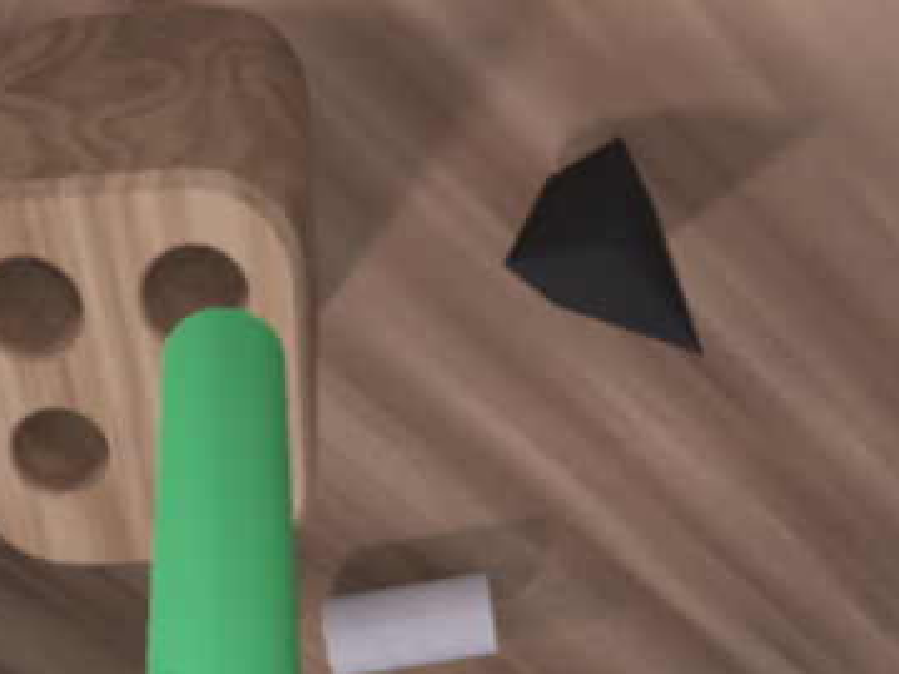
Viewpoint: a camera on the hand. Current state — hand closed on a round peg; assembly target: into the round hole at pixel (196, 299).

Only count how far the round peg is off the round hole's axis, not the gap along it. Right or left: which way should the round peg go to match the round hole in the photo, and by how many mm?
Left, 4 mm

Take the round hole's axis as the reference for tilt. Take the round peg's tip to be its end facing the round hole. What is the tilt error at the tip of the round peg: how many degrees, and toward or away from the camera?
3° toward the camera

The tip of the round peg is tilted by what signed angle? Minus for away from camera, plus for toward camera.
+3°

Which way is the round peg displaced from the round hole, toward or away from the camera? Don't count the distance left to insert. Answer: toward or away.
toward

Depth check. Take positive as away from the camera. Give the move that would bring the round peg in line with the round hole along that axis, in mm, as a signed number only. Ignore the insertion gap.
+7

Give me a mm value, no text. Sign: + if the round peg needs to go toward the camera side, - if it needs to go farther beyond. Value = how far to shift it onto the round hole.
-7

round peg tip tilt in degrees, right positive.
-3

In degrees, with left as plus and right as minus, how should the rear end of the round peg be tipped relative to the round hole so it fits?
+3°

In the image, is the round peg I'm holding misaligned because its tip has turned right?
No
